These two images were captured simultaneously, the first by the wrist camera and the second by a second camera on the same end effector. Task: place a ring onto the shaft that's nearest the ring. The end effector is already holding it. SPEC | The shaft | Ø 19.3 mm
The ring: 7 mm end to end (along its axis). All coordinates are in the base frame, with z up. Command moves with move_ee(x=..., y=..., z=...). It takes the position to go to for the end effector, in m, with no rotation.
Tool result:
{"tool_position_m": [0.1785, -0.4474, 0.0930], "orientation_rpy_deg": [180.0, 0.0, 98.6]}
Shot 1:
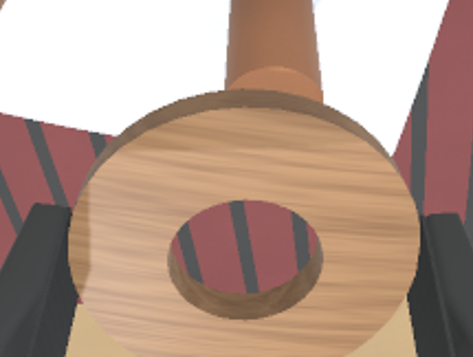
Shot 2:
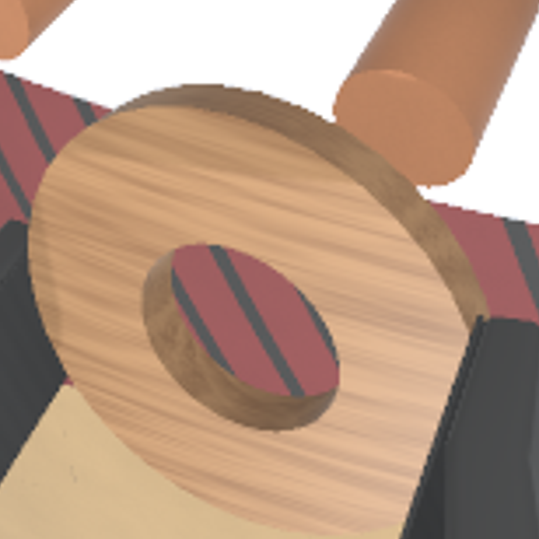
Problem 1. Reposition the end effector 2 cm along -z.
move_ee(x=0.1785, y=-0.4474, z=0.0730)

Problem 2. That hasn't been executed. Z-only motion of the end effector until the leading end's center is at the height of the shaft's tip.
move_ee(x=0.1785, y=-0.4474, z=0.0594)
